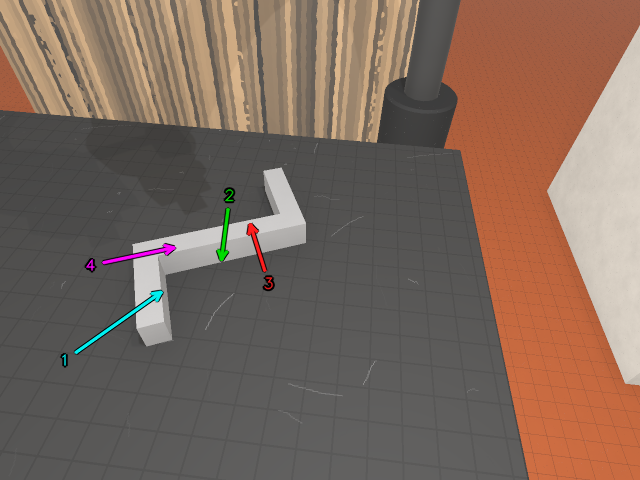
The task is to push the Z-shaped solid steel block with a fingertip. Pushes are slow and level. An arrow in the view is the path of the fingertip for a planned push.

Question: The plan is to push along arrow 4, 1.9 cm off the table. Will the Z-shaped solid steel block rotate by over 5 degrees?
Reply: No.
